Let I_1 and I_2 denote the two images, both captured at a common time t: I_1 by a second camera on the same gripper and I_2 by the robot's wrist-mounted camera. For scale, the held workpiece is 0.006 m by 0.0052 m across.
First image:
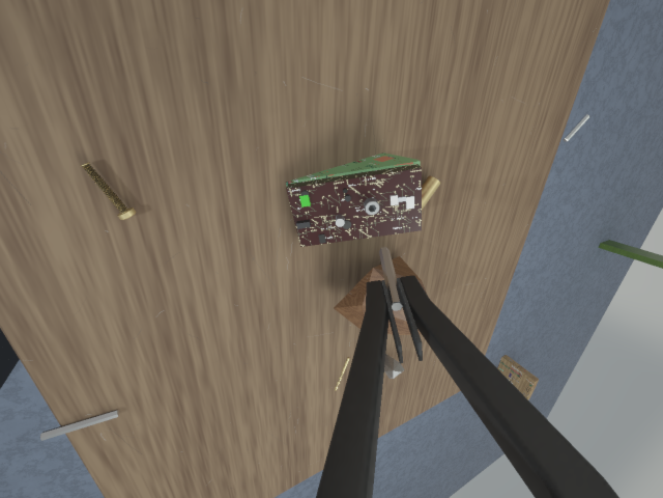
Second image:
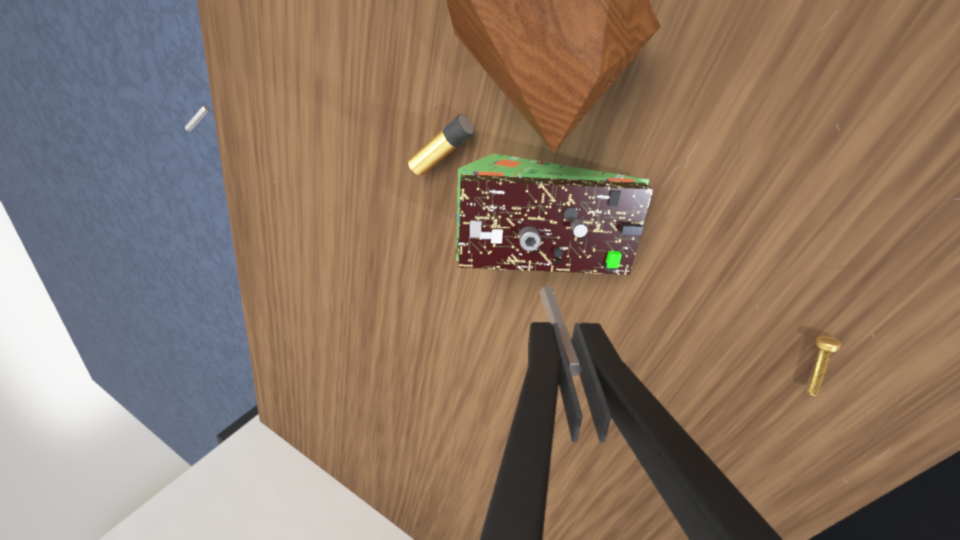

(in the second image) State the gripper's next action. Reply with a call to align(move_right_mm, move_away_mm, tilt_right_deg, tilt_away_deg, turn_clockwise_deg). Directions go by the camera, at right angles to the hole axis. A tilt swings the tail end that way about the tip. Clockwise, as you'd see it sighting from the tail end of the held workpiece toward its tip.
align(-1.2, 3.1, -2, 0, 2)
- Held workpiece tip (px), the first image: [384, 250]
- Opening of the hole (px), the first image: [372, 208]
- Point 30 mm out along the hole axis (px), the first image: [378, 226]
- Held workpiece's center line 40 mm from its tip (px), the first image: [394, 298]
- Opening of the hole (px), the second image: [530, 241]
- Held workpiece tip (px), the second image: [546, 291]
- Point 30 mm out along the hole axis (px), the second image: [537, 269]
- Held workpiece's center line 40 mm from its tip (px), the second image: [569, 358]
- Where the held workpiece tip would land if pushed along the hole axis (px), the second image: [531, 236]
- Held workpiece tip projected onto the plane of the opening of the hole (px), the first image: [372, 212]
